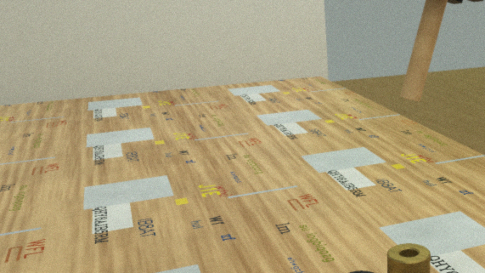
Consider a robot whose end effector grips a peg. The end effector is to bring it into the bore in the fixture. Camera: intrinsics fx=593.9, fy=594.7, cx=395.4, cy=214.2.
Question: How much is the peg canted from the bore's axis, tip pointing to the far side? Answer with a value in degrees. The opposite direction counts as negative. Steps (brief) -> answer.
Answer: If it were straight, the peg would be seen about 78° from end-on
It's seen about 90° from end-on
Its top leans 90 - 78 = 12° to the far side, so its tip points to the near side
So: -12
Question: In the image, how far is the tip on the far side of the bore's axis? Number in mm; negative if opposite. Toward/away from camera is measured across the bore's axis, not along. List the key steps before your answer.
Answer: Tip at [409, 99], bore at [408, 252]
Gap along the axis ≈ 46.9 mm
Pushed straight in, it lands at [410, 254]
Its miss has a component of 2.4 px to the near side
Scale that way ≈ 1.49 px/mm
Offset = 2.4 / 1.49 = 1.6 mm
So: -1.6
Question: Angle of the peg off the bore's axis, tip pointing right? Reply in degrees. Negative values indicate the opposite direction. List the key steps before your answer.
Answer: Tip at [409, 99]
20 mm back along its center line: [430, 24]
If it were straight, that would be at [409, 21]
The difference has a component of 20.8 px right
At about 3.84 px/mm, that's 20.8 / 3.84 = 5.4 mm
Its top leans asin(5.4 / 20) = 16° that way, so its tip points left
So: -16
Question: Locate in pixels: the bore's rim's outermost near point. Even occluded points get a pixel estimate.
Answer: [408, 256]
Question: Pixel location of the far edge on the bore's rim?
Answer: [408, 247]
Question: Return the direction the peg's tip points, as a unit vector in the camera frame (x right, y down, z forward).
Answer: [-0.26, 0.95, 0.18]
